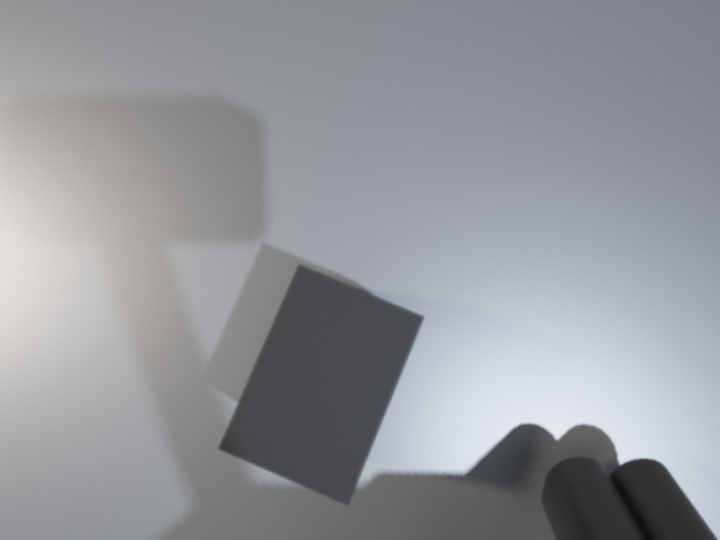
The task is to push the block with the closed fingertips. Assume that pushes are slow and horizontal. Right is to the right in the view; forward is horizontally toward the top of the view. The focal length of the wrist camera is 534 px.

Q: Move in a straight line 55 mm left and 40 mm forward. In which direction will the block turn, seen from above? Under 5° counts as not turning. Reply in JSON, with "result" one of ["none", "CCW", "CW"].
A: {"result": "CCW"}
